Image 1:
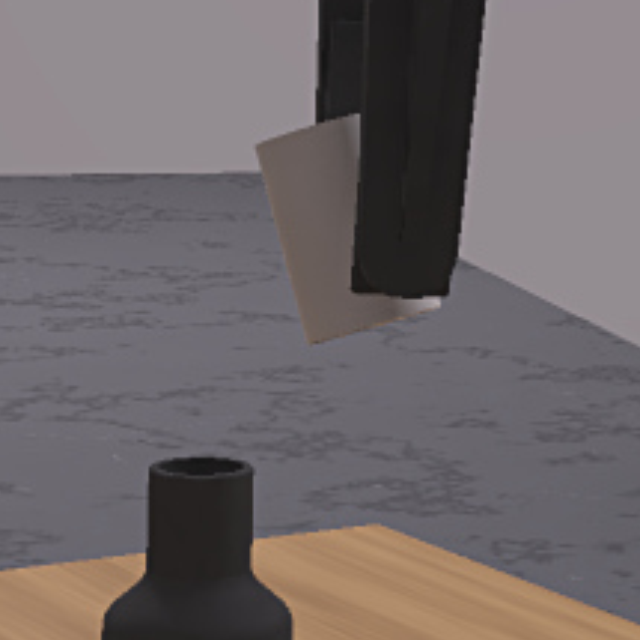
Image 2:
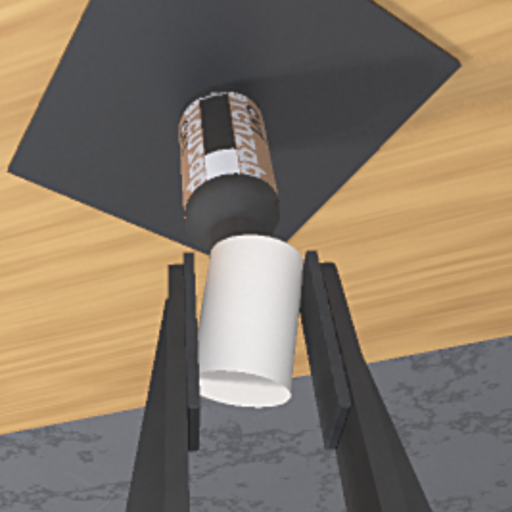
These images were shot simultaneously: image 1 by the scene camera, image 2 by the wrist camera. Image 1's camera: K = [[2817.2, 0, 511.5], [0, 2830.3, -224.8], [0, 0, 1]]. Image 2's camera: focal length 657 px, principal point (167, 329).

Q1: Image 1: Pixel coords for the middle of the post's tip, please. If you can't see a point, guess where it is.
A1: (201, 466)

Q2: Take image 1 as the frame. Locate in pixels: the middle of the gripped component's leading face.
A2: (374, 326)

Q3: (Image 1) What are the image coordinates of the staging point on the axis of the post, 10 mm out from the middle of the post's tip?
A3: (202, 395)

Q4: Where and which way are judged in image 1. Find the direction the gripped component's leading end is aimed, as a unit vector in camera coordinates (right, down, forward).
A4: [0.27, 0.95, -0.16]

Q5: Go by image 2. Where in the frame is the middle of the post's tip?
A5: (239, 274)

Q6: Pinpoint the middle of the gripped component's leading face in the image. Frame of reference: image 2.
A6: (256, 260)

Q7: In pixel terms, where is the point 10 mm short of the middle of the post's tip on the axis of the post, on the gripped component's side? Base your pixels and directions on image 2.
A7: (243, 303)

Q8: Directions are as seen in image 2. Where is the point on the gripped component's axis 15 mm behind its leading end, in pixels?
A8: (248, 322)

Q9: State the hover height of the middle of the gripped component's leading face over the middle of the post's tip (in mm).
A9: 19.2

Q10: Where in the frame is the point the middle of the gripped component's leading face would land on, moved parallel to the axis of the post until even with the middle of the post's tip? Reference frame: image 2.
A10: (247, 201)

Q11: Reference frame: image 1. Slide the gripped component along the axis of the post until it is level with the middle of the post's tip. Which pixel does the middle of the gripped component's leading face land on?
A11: (371, 459)

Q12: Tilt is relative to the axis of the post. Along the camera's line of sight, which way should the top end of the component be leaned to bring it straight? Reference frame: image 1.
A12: Toward the camera

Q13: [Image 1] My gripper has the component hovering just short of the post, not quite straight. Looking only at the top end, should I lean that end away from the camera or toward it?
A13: Toward the camera.

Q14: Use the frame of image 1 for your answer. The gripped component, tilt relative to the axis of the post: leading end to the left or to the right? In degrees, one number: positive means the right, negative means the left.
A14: 16.3

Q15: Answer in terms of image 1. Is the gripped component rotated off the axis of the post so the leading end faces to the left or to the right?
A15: right

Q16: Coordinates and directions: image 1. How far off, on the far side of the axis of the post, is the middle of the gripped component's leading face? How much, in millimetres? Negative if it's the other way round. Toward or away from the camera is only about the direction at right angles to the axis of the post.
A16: 5.0

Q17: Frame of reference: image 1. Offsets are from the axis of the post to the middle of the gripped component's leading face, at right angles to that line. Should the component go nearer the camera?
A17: Yes

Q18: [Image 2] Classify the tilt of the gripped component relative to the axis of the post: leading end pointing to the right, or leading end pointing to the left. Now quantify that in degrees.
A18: 13.8° right

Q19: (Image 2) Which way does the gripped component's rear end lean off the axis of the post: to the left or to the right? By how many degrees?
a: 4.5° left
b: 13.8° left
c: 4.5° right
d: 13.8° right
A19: b

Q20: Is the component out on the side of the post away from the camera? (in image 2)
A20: No

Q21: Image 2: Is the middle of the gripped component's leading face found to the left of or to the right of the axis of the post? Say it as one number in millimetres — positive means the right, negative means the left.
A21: 4.5

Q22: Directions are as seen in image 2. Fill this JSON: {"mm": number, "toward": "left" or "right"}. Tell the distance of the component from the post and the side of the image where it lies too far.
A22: {"mm": 4.5, "toward": "right"}
